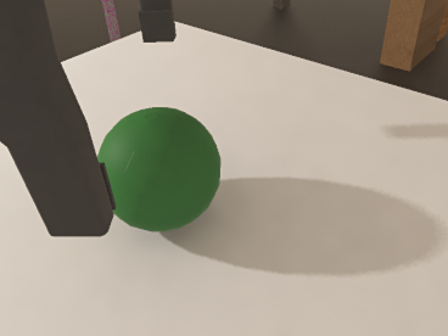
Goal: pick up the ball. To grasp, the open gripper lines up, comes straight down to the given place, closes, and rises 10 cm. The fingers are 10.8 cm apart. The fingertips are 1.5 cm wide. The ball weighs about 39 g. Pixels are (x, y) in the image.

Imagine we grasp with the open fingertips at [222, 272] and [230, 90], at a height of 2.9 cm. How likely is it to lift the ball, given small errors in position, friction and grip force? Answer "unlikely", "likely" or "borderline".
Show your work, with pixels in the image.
Way in: clear.
The fingers overlap it by 1.0 cm from their tips.
They meet a corner or a slope.
That's too steep for friction to hold.
Answer: unlikely
